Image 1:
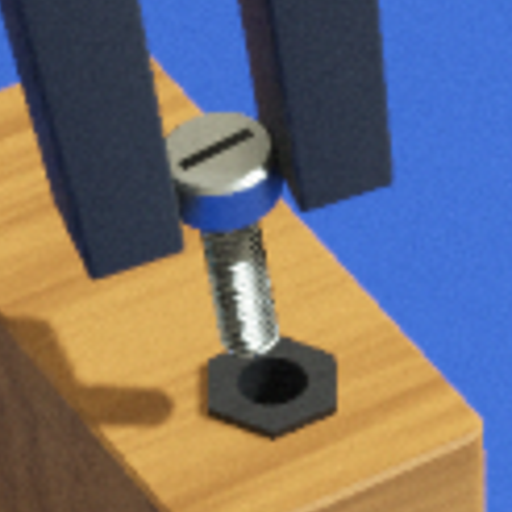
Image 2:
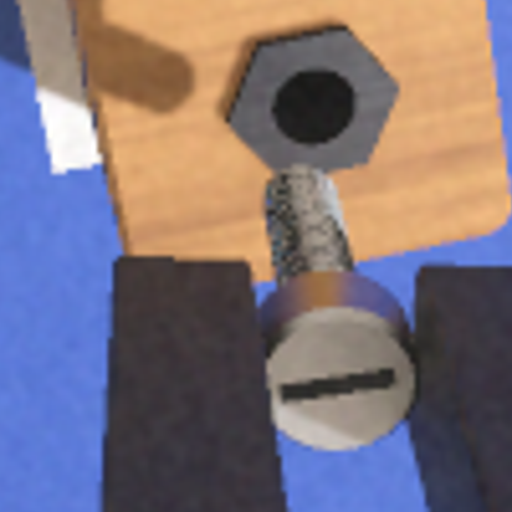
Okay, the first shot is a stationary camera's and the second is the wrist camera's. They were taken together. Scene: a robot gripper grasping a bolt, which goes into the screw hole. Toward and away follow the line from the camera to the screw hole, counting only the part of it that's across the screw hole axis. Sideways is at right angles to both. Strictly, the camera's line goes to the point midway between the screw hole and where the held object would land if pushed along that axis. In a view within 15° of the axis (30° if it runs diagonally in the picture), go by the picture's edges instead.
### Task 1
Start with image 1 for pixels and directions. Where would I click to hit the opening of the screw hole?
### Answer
(272, 381)
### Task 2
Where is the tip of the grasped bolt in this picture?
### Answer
(249, 336)
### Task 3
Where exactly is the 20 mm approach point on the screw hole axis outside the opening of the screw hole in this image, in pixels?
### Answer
(265, 228)
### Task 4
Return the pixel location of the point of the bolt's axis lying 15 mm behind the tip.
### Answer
(229, 225)
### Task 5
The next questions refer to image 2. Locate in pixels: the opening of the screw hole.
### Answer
(314, 106)
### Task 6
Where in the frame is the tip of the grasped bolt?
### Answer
(299, 197)
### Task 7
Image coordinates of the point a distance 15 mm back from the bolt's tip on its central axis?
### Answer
(320, 303)
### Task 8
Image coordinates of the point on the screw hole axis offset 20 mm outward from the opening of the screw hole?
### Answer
(371, 231)
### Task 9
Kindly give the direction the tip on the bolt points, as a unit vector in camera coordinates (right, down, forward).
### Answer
[0.03, -0.33, 0.94]
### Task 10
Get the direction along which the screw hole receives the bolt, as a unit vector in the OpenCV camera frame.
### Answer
[-0.07, -0.32, 0.94]
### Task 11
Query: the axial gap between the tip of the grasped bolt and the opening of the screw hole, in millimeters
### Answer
9.5
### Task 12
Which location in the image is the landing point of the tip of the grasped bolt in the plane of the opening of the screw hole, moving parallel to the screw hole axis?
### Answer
(276, 140)
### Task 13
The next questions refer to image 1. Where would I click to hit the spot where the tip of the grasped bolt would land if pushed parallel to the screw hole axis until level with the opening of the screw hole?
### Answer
(253, 408)
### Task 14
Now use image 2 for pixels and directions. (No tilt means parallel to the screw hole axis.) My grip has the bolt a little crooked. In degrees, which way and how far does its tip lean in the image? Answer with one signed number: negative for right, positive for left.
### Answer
-5°
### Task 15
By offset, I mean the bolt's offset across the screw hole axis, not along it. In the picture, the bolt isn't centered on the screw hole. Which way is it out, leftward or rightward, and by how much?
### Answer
Leftward, 3.9 mm
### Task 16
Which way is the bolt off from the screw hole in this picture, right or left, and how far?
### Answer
Left, 3.9 mm
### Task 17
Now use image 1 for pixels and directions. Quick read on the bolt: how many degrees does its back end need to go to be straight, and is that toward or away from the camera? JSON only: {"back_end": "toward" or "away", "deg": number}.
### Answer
{"back_end": "away", "deg": 2}
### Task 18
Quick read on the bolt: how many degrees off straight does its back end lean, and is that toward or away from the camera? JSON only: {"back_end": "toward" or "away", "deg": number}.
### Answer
{"back_end": "toward", "deg": 2}
